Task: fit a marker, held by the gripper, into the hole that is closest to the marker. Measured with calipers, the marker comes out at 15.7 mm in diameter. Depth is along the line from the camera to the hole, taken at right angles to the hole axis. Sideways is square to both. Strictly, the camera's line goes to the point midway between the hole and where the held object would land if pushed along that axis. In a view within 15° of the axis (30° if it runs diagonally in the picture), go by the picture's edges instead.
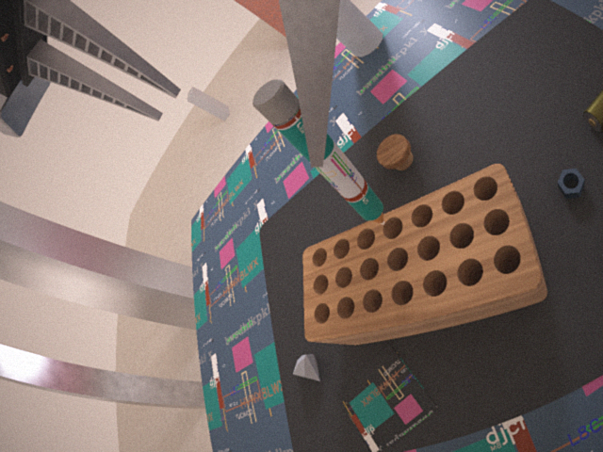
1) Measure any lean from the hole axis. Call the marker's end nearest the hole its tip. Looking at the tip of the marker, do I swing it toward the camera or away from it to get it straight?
Toward
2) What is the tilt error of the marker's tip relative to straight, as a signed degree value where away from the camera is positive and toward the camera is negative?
+8°
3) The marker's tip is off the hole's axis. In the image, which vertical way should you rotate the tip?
Up
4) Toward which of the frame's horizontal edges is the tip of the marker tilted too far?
Toward the bottom edge
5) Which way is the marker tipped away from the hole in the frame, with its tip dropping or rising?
dropping
